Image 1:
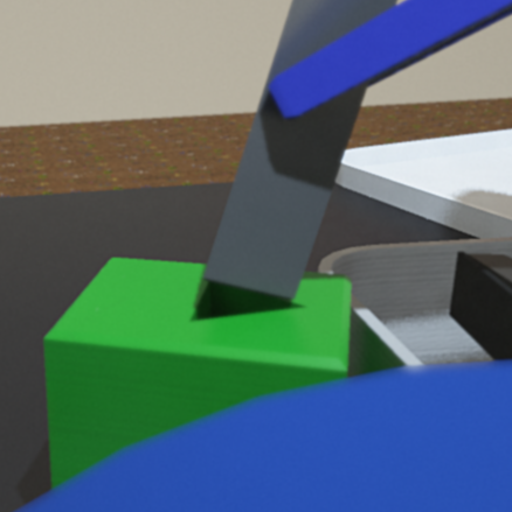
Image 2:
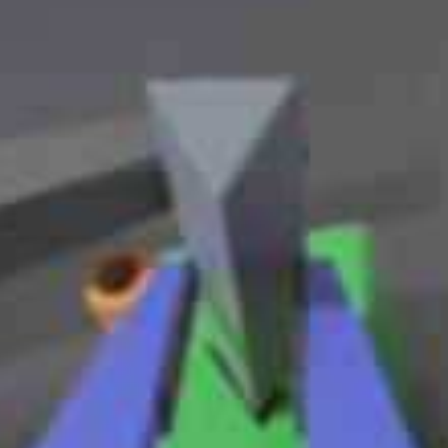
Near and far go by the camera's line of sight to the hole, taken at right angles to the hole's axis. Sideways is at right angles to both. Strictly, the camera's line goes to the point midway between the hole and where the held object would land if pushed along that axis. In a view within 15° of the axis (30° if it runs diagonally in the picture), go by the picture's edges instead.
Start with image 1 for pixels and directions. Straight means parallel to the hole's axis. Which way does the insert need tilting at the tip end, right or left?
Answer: Right
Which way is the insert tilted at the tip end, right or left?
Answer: Left
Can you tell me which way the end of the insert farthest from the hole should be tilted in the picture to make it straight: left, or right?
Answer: Left
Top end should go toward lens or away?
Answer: toward
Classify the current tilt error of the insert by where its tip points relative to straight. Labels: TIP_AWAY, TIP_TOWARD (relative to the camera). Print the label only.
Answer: TIP_TOWARD
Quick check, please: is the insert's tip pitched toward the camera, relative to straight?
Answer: Yes
